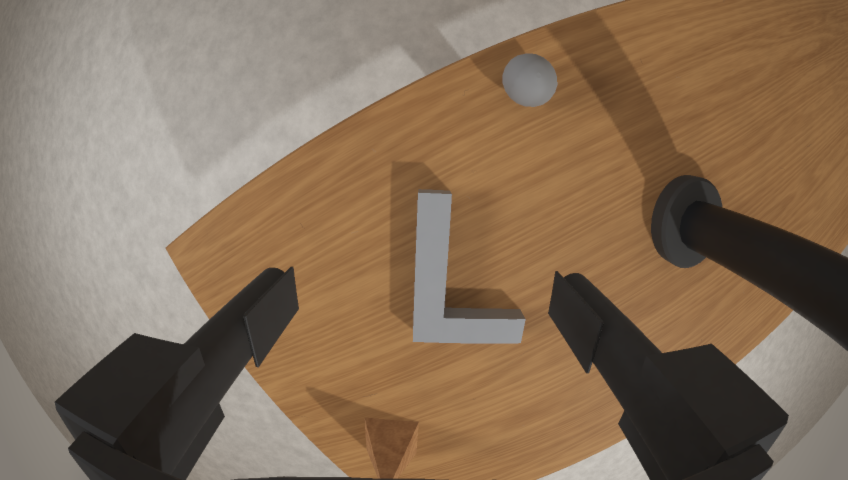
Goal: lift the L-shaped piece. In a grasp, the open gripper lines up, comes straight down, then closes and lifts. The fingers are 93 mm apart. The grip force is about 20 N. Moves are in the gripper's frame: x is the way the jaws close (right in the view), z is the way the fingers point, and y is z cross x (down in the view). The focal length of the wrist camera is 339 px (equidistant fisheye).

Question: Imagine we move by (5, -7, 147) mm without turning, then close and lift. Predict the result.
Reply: It's held firmly, and lifts cleanly.

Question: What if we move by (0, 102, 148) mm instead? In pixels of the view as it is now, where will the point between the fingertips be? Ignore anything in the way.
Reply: (423, 325)

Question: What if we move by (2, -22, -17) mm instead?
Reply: (433, 246)
